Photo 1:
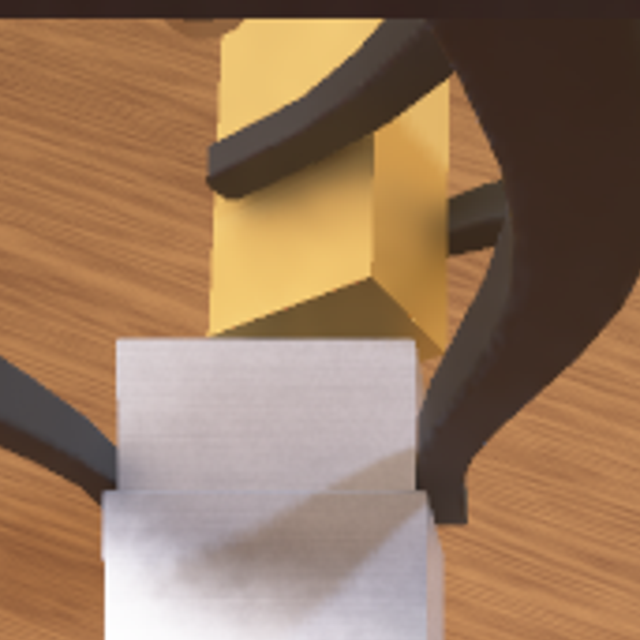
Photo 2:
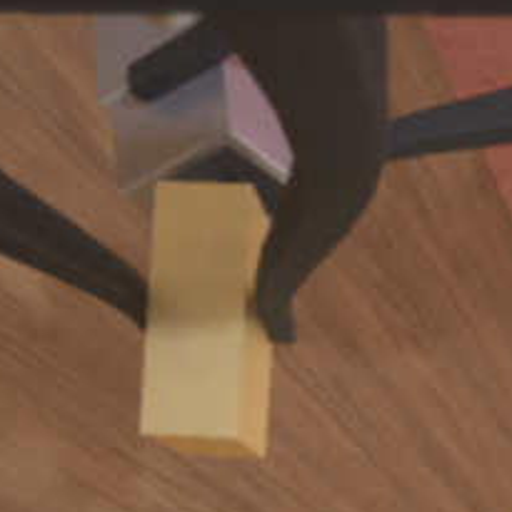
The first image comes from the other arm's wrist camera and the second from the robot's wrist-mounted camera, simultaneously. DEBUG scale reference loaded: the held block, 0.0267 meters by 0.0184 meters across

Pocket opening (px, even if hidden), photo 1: (287, 380)
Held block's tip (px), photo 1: (328, 345)
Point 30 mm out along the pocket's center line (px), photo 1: (285, 156)
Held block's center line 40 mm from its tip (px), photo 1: (335, 89)
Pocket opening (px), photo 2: (237, 205)
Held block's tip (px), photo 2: (221, 214)
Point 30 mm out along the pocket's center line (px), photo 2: (251, 340)
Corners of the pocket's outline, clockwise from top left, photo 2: (152, 194), (228, 153), (315, 214), (244, 247)
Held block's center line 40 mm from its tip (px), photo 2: (209, 409)
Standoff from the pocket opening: 4.7 mm
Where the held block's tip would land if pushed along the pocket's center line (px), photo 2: (219, 192)
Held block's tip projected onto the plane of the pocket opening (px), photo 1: (328, 379)
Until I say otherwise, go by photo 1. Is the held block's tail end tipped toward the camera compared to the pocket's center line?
No
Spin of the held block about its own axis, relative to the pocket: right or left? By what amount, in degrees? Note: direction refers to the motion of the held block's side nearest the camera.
Left, 28 deg
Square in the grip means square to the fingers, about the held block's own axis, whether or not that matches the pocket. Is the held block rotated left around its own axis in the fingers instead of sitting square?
No
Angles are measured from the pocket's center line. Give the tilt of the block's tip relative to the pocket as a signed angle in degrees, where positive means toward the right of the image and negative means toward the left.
-2°
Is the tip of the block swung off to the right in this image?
No.
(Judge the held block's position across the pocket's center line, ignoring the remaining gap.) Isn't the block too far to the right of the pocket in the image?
Yes
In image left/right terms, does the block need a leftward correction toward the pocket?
Yes
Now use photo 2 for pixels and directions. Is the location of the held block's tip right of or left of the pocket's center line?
Left
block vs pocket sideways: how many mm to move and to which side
3.3 mm, right
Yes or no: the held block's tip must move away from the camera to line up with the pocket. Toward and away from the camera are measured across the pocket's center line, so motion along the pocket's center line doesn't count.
Yes
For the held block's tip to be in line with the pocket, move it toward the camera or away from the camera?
Away
